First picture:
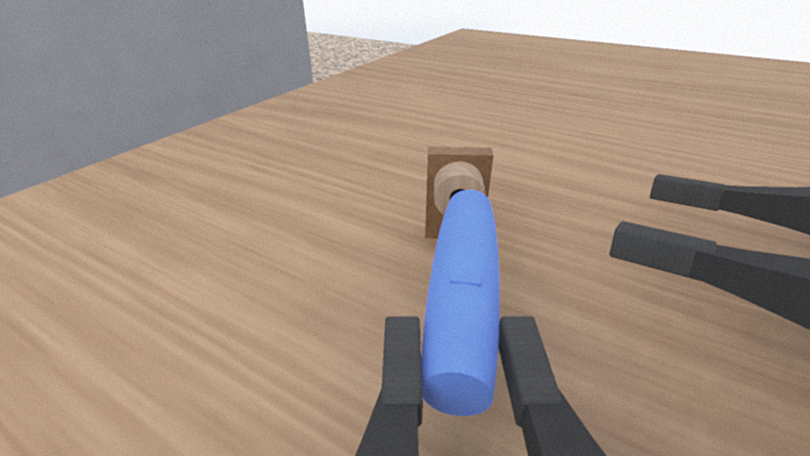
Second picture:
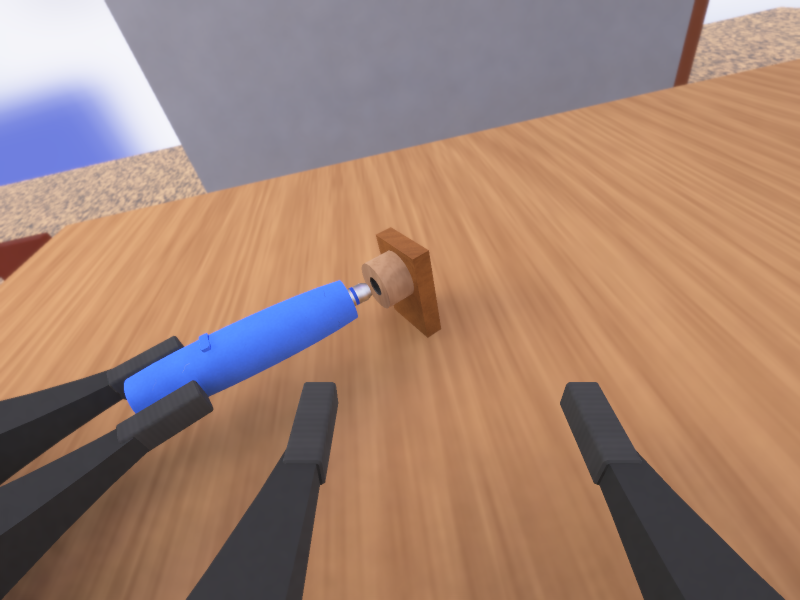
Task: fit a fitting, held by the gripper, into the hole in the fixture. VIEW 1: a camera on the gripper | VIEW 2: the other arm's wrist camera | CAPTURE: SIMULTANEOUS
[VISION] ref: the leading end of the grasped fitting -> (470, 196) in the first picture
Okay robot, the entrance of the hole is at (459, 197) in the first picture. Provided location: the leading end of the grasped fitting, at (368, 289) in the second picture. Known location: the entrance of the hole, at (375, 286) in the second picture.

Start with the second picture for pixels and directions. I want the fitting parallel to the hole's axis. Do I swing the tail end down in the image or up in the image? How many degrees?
4° down
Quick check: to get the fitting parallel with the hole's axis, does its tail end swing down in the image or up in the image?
down
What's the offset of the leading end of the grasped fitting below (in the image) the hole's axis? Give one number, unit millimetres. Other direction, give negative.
-0.3
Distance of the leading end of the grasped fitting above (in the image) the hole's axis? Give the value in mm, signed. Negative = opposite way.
0.3
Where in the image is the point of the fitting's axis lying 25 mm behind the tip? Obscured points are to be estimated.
(302, 320)
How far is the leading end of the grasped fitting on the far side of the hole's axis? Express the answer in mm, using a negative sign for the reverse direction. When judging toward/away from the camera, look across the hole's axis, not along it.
-4.5
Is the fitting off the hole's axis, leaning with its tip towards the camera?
yes
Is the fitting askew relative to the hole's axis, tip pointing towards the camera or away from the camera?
towards
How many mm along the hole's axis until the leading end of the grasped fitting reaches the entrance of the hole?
4.2 mm
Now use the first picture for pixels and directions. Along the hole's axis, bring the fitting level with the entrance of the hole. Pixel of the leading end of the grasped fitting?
(469, 190)
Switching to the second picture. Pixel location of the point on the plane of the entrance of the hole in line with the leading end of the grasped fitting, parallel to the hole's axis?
(378, 283)
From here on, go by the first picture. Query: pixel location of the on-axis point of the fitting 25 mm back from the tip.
(467, 238)
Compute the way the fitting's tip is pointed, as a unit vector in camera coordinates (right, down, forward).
[0.16, -0.57, 0.81]
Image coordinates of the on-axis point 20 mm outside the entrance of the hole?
(463, 229)
